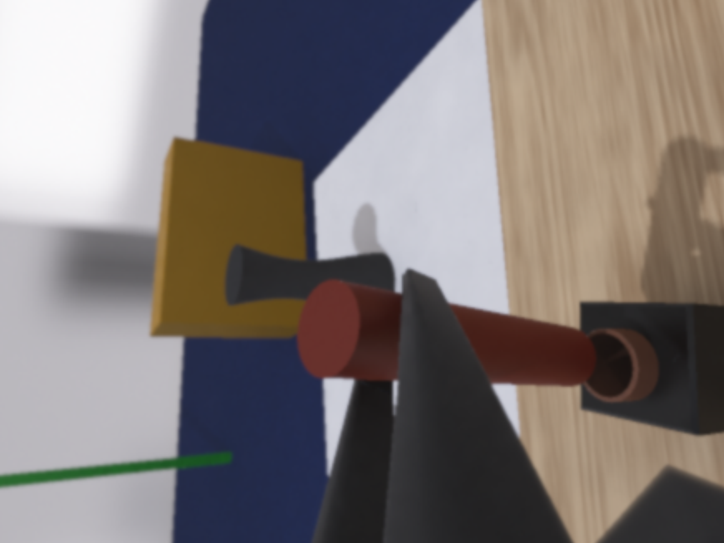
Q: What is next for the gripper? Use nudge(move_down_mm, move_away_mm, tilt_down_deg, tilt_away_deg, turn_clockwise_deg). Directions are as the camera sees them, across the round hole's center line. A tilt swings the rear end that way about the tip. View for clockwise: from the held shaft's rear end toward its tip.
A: nudge(3.0, -10.5, 3, 14, 0)
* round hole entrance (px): (605,364)
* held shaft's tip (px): (567,356)
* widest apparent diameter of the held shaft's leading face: 61 px
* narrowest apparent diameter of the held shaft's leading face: 54 px
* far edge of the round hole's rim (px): (580,364)
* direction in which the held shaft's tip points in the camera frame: [0.68, 0.24, 0.69]
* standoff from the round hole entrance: 6.0 mm
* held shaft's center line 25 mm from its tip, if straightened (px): (514,356)
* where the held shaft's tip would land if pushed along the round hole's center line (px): (579,356)
